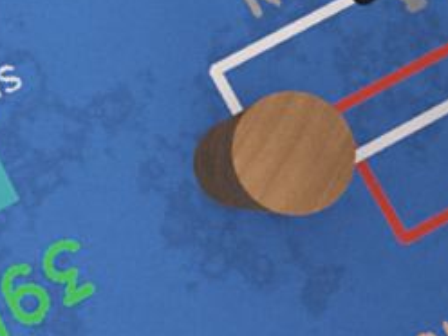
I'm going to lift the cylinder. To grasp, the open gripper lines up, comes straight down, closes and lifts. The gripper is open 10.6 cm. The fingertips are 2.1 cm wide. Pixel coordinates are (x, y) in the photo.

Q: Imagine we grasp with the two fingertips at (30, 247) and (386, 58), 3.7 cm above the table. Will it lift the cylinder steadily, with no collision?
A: Yes
